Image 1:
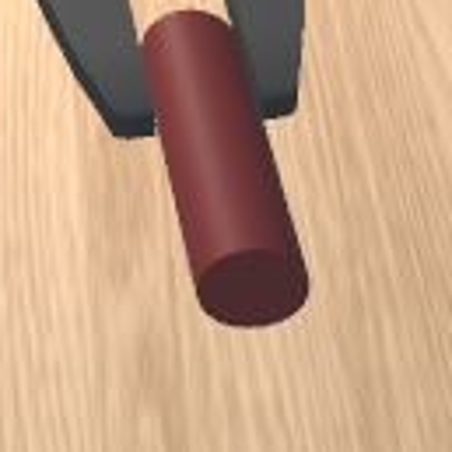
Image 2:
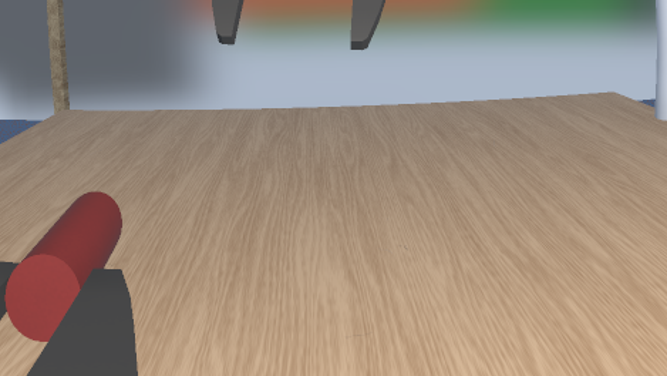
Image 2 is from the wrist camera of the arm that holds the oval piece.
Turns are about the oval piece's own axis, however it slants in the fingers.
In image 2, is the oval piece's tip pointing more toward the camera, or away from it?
away

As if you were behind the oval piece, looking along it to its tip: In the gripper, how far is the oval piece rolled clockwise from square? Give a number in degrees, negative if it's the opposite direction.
21
